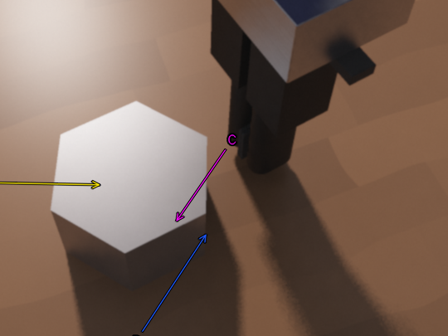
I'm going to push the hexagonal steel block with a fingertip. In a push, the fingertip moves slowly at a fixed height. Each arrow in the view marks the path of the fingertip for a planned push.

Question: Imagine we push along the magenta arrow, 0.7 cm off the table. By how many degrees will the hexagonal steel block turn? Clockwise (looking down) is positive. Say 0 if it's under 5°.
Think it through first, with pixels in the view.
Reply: The push goes from [225, 149] to [176, 220].
In the view, it goes mostly down.
The center of mass is at [134, 195]. Projected to the push's height, it's at [136, 210].
The push's line passes right of the center of mass.
Pushing down, right of the center of mass, turns it clockwise.
Answer: 32
